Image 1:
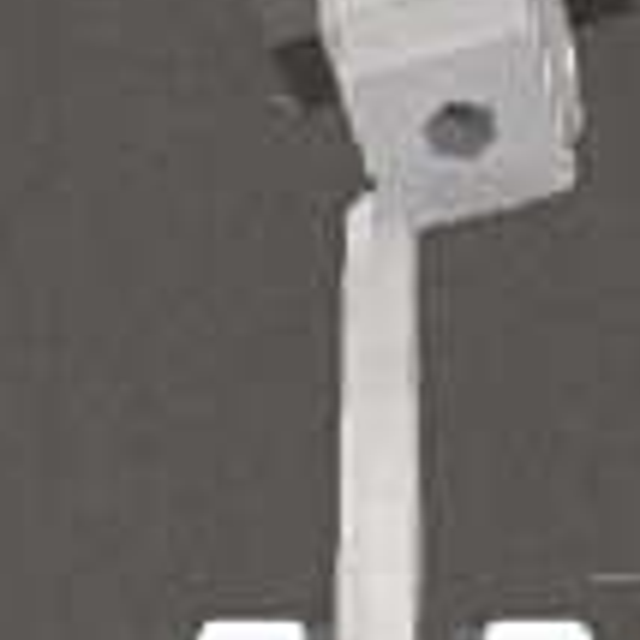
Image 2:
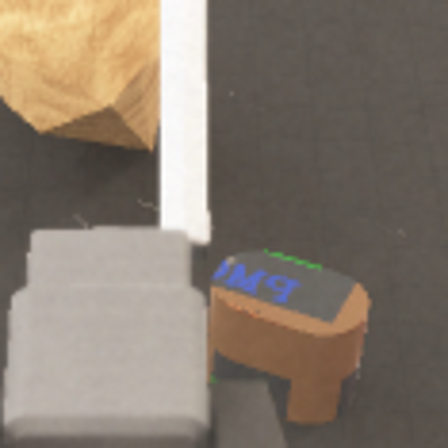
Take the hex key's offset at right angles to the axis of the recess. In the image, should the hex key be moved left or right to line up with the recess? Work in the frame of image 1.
Right
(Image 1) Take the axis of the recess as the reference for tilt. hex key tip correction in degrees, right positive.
-2
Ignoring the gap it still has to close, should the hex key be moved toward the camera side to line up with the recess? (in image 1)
Yes
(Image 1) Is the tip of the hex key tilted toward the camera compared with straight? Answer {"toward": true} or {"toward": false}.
{"toward": false}
